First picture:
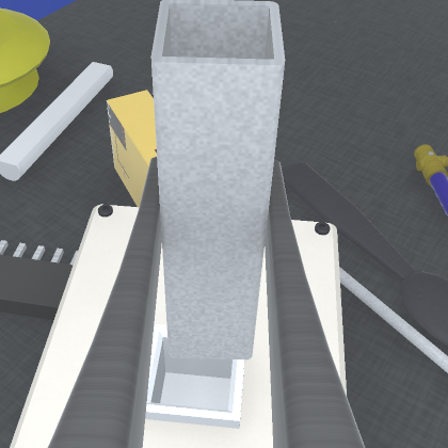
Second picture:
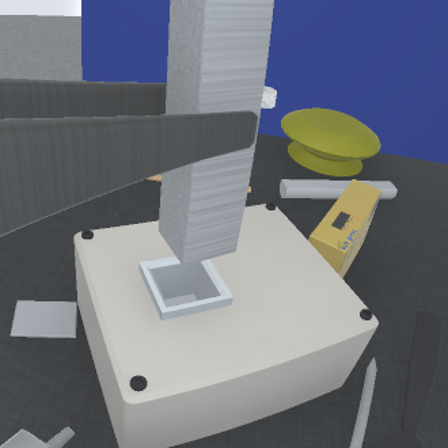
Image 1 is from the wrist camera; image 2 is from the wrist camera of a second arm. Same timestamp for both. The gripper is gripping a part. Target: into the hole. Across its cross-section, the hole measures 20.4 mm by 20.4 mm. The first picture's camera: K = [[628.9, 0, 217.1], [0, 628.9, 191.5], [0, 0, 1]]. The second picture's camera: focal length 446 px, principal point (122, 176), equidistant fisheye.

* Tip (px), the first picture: (211, 323)
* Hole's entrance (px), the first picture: (194, 369)
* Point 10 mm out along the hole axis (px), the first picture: (193, 348)
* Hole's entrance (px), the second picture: (185, 279)
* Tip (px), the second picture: (196, 239)
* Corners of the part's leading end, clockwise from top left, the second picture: (156, 228), (208, 216), (238, 250), (182, 266)
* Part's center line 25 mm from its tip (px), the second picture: (204, 174)
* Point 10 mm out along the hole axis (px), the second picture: (188, 259)
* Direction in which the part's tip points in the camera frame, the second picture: [-0.01, 0.86, 0.51]
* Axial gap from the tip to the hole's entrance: 22.1 mm
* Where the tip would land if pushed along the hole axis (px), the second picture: (189, 287)
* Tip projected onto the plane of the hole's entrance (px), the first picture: (210, 371)

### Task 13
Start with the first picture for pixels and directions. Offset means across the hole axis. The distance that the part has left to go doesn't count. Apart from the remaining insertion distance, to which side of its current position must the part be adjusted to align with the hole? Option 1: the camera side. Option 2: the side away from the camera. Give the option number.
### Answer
2

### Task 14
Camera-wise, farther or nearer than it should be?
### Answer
Nearer

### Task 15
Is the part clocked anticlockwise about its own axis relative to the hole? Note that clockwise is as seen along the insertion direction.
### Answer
Yes

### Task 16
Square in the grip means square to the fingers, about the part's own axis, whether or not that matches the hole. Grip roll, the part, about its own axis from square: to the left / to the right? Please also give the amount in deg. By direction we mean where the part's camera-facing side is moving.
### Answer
0°

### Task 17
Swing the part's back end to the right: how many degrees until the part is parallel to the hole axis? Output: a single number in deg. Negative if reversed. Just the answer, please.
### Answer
0

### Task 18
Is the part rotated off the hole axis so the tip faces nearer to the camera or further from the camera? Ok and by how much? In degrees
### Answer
1° further

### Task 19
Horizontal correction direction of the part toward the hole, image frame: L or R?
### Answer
L

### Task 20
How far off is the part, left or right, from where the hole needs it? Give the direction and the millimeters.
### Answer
4.4 mm right

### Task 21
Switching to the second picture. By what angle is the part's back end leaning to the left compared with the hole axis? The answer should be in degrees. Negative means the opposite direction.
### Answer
1

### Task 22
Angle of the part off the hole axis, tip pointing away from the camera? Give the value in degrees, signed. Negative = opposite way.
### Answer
1
